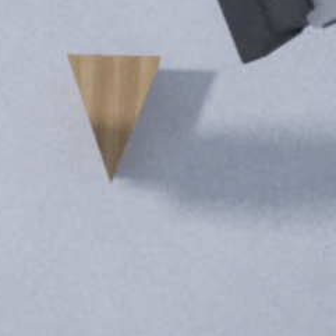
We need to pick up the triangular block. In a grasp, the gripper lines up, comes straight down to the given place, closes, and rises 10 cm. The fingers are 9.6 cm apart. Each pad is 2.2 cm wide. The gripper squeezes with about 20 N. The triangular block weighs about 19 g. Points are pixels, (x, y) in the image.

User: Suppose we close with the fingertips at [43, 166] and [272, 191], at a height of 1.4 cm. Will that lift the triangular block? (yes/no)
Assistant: yes
